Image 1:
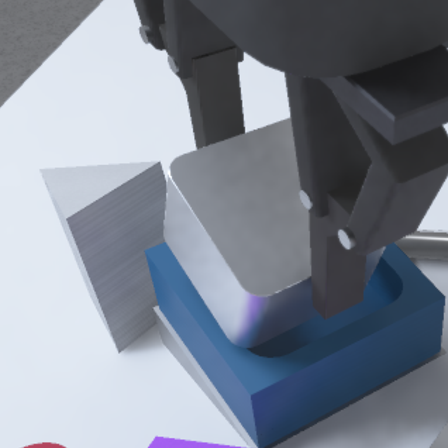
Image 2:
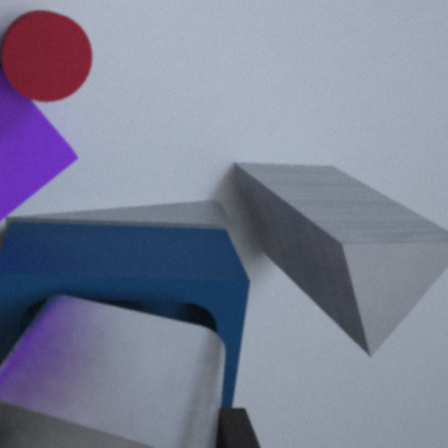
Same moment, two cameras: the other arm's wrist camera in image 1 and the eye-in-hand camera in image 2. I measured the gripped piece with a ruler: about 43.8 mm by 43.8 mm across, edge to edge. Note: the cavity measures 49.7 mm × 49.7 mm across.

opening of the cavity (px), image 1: [296, 273]
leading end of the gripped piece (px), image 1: [268, 258]
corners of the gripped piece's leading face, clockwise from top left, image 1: [155, 226], [294, 173], [373, 288], [238, 355]
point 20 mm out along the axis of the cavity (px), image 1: [291, 224]
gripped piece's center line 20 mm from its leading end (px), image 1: [278, 223]
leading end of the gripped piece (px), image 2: [128, 384]
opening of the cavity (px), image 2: [115, 381]
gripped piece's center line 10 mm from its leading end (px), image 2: [116, 417]
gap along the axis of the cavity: 0.79 cm
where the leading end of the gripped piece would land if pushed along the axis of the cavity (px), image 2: [127, 360]
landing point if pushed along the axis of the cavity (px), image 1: [270, 277]

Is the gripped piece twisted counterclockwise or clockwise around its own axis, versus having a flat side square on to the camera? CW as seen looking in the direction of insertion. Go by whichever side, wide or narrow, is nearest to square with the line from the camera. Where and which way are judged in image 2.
counterclockwise

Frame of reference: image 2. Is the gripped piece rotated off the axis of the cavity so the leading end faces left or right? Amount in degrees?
19.6° right

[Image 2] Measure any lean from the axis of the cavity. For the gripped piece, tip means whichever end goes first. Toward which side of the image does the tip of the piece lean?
Right

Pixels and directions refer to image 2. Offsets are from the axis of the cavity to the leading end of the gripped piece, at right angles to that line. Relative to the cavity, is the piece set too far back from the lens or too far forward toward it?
Too far forward toward the lens, 6.6 mm.

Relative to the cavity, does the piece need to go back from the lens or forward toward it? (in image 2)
Back from the lens, 6.6 mm.

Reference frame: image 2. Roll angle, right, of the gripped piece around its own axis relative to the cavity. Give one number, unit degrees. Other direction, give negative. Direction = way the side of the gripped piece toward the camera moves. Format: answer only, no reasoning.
-2.2

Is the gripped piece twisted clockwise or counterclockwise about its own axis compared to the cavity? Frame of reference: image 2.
counterclockwise
